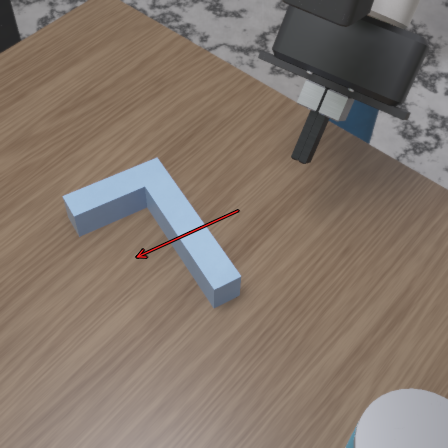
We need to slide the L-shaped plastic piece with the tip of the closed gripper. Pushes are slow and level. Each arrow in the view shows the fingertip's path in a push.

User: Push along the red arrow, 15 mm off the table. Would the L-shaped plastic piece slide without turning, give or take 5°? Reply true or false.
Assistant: false
